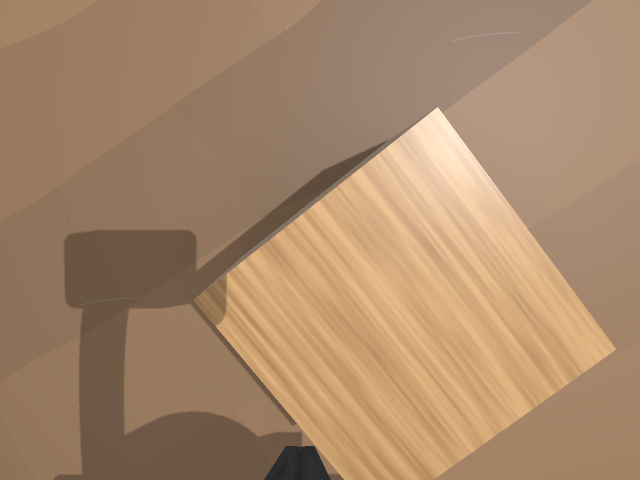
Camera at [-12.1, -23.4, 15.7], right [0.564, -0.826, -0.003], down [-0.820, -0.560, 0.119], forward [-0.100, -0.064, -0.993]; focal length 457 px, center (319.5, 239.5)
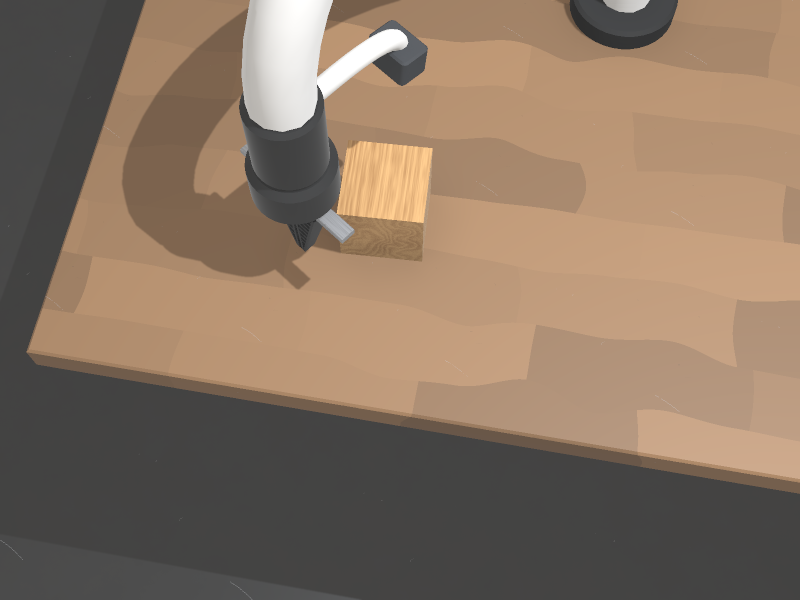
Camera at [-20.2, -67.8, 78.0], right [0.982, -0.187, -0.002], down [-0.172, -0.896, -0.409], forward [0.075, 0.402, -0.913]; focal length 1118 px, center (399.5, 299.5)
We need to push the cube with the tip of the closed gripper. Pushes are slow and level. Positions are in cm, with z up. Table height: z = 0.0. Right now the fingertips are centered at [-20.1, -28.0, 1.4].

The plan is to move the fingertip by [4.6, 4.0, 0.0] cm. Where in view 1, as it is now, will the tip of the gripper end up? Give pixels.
[278, 283]

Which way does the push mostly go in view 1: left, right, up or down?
up

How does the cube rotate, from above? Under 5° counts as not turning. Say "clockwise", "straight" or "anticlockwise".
clockwise
